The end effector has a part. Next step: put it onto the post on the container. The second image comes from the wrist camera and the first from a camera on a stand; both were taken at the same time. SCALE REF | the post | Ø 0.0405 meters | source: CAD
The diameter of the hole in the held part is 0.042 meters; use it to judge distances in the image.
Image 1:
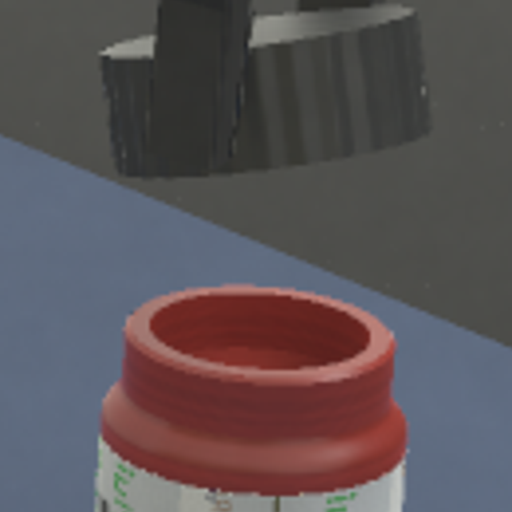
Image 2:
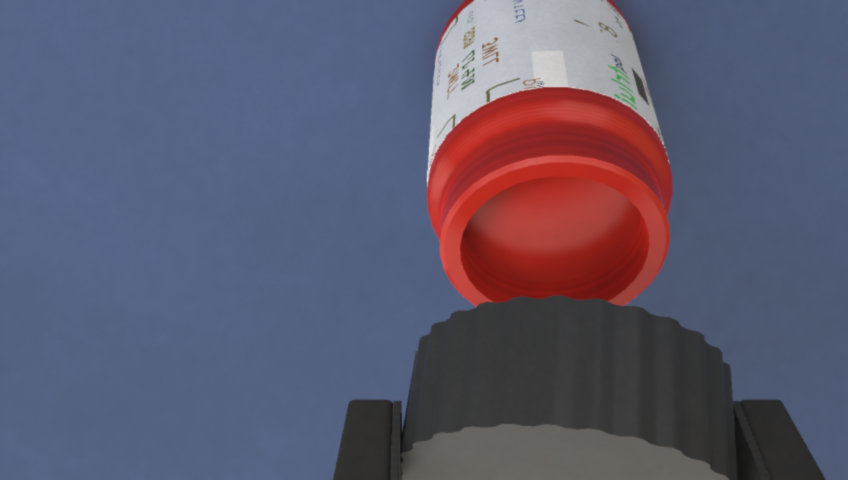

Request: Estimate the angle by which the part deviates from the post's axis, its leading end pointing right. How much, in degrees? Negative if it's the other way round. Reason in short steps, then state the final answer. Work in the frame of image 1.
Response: Leading end at (272, 150)
10 mm back along its center line: (264, 83)
If it were straight, that would be at (277, 86)
The difference has a component of 13.3 px left
At about 6.83 px/mm, that's 13.3 / 6.83 = 1.9 mm
Its rear end leans asin(1.9 / 10) = 11° that way, so its leading end points right
Final answer: +11
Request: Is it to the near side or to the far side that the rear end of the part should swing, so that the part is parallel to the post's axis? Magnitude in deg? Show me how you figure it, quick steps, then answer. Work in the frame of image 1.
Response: If it were straight, the part would be seen about 72° from end-on
It's seen about 83° from end-on
Its rear end leans 83 - 72 = 11° to the far side, so its leading end points to the near side
Final answer: 11° to the near side
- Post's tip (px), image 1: (260, 330)
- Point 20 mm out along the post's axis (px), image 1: (268, 204)
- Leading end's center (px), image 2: (568, 375)
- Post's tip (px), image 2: (553, 251)
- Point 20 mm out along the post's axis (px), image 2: (562, 335)
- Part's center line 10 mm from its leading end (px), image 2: (564, 438)
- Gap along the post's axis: 28.5 mm
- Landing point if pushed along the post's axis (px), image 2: (554, 250)
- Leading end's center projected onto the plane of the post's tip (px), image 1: (260, 330)
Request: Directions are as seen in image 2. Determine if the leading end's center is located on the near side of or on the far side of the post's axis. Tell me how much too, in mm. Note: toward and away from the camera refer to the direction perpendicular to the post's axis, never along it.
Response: 0.1 mm to the near side
